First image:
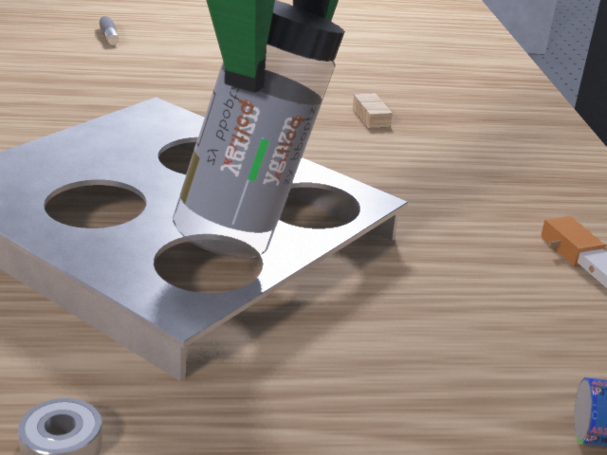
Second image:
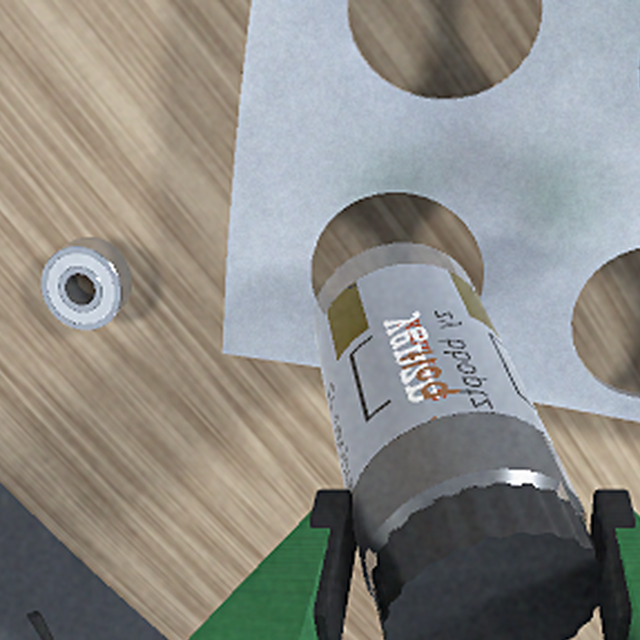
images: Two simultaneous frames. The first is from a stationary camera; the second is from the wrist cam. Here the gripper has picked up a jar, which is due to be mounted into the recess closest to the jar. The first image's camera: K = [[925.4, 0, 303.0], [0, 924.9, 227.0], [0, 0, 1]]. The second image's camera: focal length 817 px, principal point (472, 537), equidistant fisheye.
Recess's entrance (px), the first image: (208, 261)
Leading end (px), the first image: (219, 235)
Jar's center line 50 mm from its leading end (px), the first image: (255, 131)
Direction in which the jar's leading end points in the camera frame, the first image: [-0.33, 0.88, 0.34]
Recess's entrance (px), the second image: (396, 275)
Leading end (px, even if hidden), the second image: (394, 312)
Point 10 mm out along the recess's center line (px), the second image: (393, 288)
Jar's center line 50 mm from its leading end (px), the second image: (434, 429)
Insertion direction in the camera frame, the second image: [0.00, -0.62, 0.78]
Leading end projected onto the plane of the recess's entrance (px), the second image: (398, 292)
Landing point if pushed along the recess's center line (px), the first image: (218, 264)

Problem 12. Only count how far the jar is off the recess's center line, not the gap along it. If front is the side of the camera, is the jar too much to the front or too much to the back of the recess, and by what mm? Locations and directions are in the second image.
Too much to the back, 4.7 mm.

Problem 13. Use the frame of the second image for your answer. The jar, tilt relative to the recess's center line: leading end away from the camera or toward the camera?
Toward
